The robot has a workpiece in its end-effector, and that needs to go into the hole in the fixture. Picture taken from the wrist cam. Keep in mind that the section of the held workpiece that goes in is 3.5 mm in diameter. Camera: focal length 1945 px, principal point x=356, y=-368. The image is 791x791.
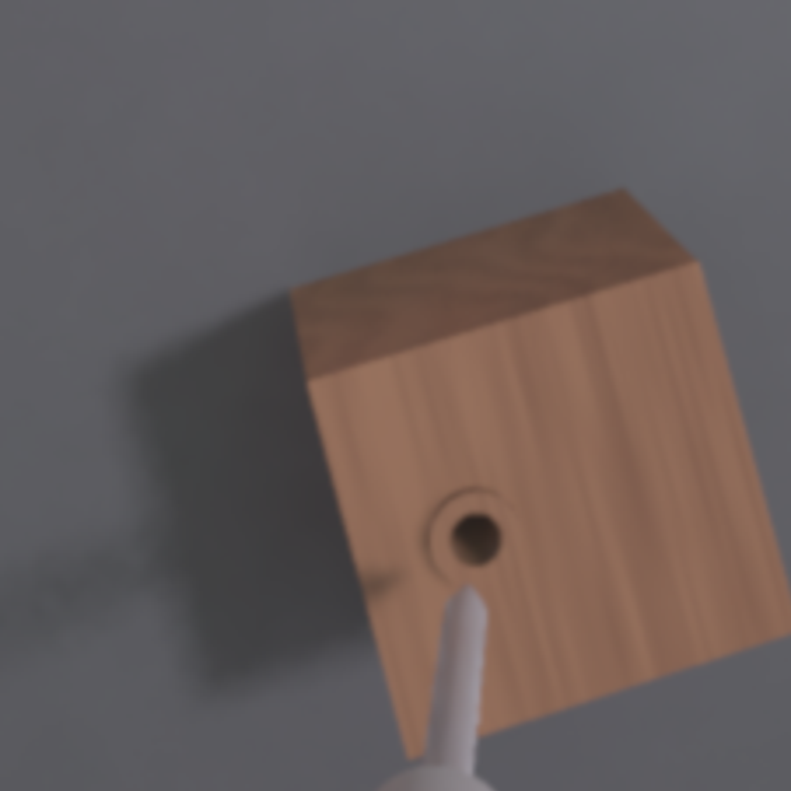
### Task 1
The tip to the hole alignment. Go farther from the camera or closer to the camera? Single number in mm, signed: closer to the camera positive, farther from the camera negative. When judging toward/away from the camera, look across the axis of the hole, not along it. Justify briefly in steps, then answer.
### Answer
Tip at x=468, y=586, hole at x=476, y=539
Gap along the axis ≈ 6.8 mm
Pushed straight in, it lands at x=457, y=553
Its miss has a component of 5.5 px farther from the camera
Scale that way ≈ 11.65 px/mm
Offset = 5.5 / 11.65 = 0.5 mm
So: +0.5
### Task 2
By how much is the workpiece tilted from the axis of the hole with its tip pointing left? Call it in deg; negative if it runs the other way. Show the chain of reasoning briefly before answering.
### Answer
Tip at x=468, y=586
20 mm back along its center line: x=454, y=703
If it were straight, that would be at x=507, y=701
The difference has a component of 50.7 px left
At about 13.77 px/mm, that's 50.7 / 13.77 = 3.7 mm
Its tail end leans asin(3.7 / 20) = 11° that way, so its tip points right
So: -11
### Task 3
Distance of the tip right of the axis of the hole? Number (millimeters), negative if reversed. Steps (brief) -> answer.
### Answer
Tip at x=468, y=586, hole at x=476, y=539
Gap along the axis ≈ 6.8 mm
Pushed straight in, it lands at x=457, y=553
Its miss has a component of 22.7 px left
Scale that way ≈ 11.57 px/mm
Offset = 22.7 / 11.57 = 2.0 mm
So: -2.0
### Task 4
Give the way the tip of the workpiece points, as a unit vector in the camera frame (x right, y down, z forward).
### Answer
[0.11, 0.06, 0.99]
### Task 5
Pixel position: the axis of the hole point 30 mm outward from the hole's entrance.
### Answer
x=538, y=706
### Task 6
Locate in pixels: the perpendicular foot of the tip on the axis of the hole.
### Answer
x=488, y=571
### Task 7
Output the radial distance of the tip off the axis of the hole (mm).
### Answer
2.0 mm
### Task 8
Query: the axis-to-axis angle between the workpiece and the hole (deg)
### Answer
11°
